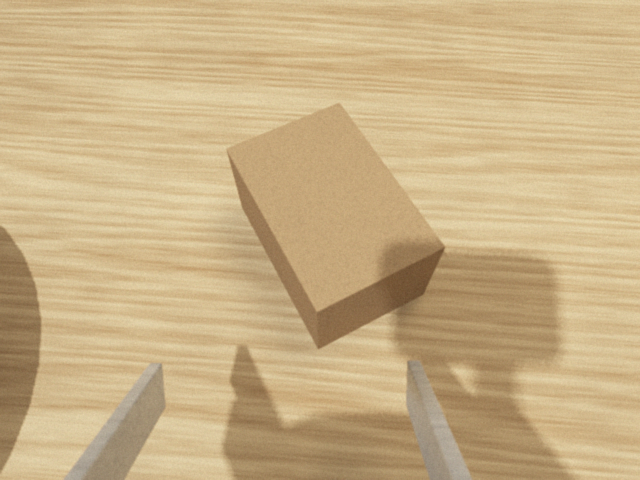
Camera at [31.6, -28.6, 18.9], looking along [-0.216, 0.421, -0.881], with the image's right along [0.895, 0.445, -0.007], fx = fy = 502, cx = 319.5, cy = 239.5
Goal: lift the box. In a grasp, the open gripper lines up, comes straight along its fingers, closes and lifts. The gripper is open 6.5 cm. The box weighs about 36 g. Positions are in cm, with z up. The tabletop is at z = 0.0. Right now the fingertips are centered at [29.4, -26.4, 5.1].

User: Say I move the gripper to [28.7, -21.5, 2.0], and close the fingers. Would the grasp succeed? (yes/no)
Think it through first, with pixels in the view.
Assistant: Open fingertips: [249, 274] and [425, 272]
Their height above the table: 2.0 cm
Way in: a finger hits the box at [432, 263].
Answer: no
